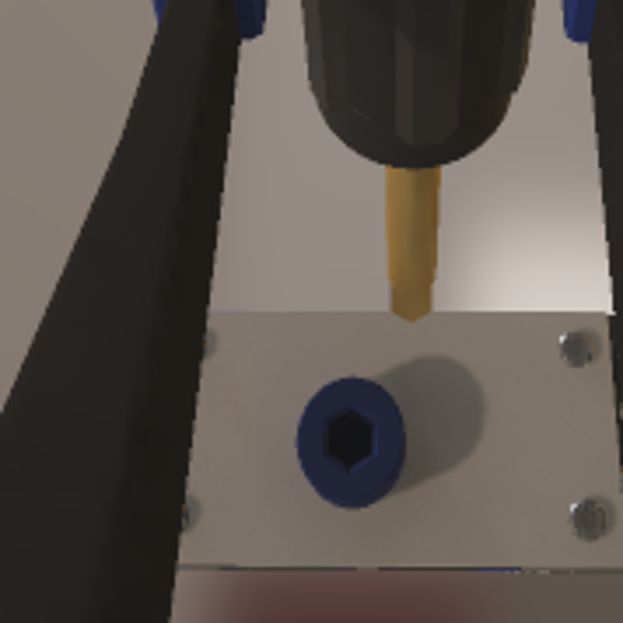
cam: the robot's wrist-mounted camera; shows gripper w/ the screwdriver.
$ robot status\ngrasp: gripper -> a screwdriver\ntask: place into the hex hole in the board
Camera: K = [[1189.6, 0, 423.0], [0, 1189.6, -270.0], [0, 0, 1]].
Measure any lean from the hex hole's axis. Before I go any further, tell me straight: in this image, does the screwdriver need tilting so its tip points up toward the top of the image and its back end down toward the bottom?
Yes

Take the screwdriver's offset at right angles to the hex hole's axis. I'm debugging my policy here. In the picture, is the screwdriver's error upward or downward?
Upward

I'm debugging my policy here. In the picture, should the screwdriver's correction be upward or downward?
Downward

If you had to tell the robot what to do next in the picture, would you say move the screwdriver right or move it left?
I'd say move it left.

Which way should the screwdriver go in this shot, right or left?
It should go left.

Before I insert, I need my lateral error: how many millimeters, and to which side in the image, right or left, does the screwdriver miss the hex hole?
8.7 mm, right
